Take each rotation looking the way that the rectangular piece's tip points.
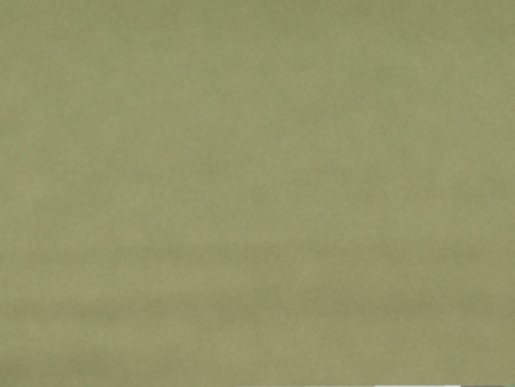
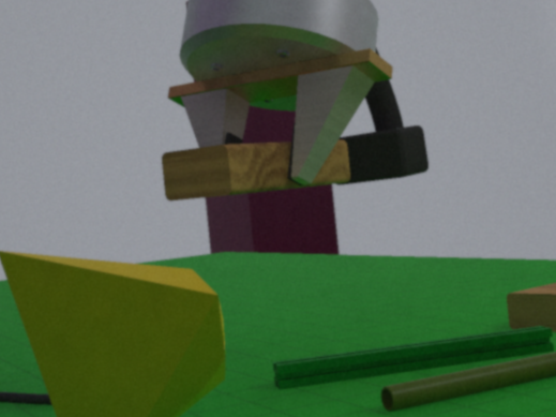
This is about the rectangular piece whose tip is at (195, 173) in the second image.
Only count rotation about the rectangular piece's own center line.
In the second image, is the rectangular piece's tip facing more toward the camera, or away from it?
Toward
